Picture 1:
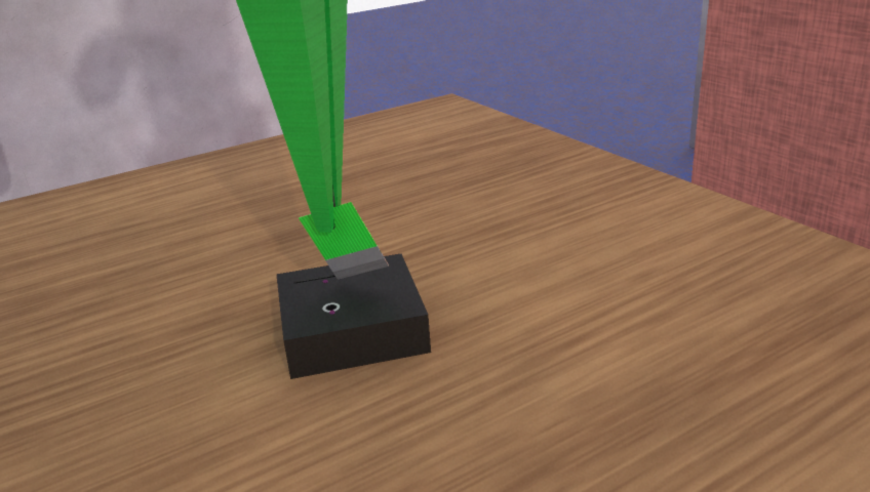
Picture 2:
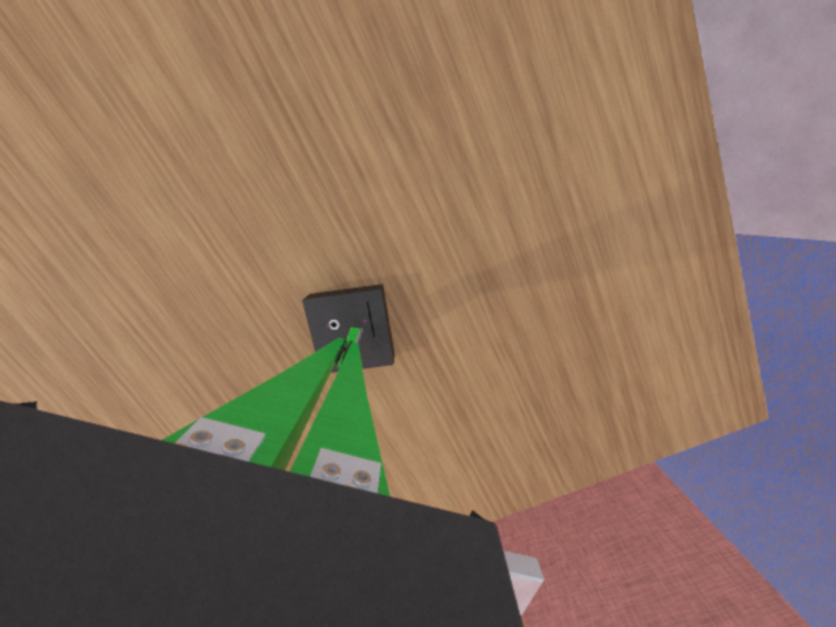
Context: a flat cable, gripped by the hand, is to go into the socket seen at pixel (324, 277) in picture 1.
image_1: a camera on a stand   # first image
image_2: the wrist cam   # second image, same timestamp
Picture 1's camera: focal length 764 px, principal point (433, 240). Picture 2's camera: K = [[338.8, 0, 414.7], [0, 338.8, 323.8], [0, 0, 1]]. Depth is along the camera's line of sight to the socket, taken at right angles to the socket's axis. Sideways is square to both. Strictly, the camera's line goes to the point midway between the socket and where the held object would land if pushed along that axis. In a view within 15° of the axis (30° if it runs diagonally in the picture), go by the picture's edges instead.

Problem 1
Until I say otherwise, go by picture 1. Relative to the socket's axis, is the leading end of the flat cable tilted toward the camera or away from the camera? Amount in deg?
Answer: 2 deg away
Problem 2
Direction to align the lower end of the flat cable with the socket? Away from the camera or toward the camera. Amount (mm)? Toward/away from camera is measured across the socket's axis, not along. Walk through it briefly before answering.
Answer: Picture 1: leading end at (363, 272), socket at (324, 277)
Picture 2: leading end at (357, 346), socket at (370, 319)
Let g be the gap along the axis, d the offset away from picture 1's camera, and s the offset to the right in picture 1
s ≈ 15.1 mm
In picture 1 it looks -0.3 mm out along the axis: 0.88 g + 0.48 d - 0.01 s = -0.3
In picture 2 it looks -2.2 mm across the axis (right is positive): 0.9 d + 0.43 s = -2.2
Solving: g = 5.1 mm, d = -9.7 mm
So: 9.7 mm away
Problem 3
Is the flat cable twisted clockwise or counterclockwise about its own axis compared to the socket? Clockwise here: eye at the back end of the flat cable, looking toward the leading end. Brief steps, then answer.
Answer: Across its leading end, its midline runs from (338, 278) to (387, 266)
Matched to the socket, that would run from (337, 286) to (388, 259)
So it's rolled about 26° clockwise
So: Clockwise
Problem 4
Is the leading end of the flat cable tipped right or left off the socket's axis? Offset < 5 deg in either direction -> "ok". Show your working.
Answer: Leading end at (363, 272)
20 mm back along its center line: (338, 232)
If it were straight, that would be at (357, 226)
The difference has a component of 19.8 px left
At about 2.69 px/mm, that's 19.8 / 2.69 = 7.4 mm
Its back end leans asin(7.4 / 20) = 22° that way, so its leading end points right
So: Right
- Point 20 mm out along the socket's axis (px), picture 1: (317, 232)
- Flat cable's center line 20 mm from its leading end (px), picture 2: (349, 346)
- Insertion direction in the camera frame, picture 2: [-0.01, -0.32, 0.95]
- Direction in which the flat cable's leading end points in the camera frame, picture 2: [0.05, 0.04, 1.00]
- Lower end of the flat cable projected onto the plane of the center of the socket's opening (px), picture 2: (358, 343)
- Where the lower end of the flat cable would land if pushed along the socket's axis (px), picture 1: (364, 284)
